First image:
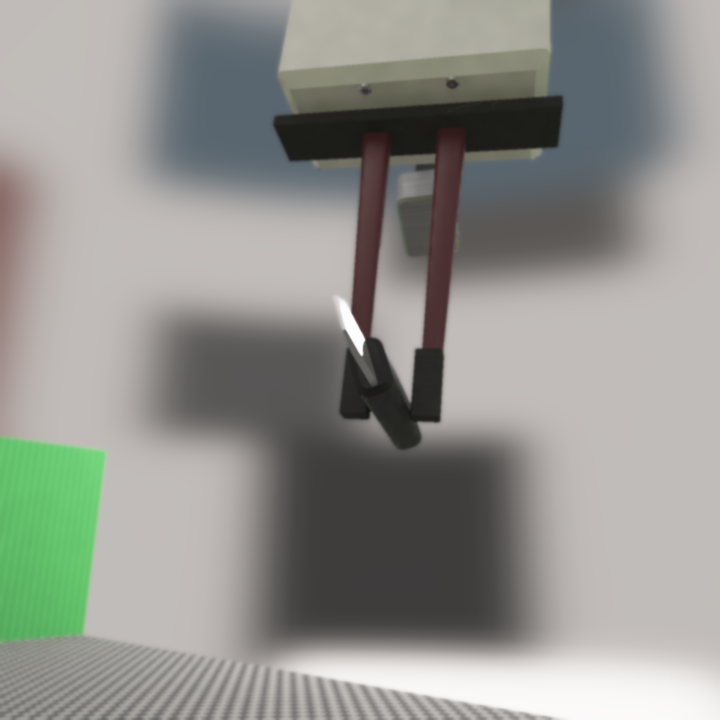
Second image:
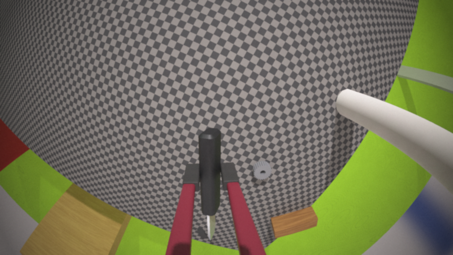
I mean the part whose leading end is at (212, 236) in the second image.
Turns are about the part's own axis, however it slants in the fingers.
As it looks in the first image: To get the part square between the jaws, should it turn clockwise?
Yes
